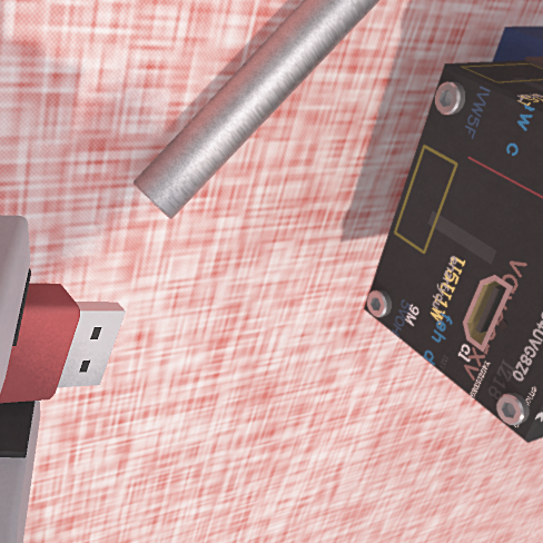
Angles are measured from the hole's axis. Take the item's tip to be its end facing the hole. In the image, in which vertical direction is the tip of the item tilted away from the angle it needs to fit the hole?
Down
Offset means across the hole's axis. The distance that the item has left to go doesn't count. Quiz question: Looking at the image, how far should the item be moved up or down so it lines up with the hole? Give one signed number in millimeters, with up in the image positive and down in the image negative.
-9.9 mm
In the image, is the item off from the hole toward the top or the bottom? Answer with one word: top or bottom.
top
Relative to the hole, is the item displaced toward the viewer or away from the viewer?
Toward the viewer
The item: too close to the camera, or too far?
Too close
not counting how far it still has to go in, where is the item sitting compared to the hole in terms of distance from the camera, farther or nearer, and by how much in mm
nearer, 5.7 mm
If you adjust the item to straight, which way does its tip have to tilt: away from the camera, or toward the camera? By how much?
Toward the camera, 10 degrees
